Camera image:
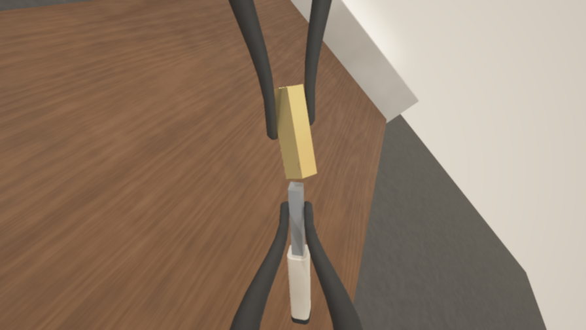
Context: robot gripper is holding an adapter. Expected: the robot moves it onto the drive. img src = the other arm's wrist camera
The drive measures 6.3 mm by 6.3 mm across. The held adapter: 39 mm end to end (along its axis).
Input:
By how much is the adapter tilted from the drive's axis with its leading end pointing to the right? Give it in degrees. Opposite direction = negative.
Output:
+7
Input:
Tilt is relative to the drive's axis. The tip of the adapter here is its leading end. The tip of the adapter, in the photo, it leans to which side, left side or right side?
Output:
right
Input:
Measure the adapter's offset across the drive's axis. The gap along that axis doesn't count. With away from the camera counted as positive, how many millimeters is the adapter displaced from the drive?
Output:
-1.7 mm
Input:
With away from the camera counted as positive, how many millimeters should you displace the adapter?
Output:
1.7 mm
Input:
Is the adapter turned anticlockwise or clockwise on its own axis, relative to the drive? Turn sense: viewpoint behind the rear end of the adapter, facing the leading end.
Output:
Anticlockwise
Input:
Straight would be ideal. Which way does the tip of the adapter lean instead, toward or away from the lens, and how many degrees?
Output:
Toward the lens, 23°
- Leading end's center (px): (300, 174)
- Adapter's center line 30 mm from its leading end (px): (289, 107)
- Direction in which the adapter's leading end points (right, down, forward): [0.17, 0.96, 0.24]
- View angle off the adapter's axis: 75°
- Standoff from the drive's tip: 8.2 mm
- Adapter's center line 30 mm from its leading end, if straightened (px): (299, 114)
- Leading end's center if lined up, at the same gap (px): (295, 172)
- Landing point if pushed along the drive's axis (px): (301, 188)
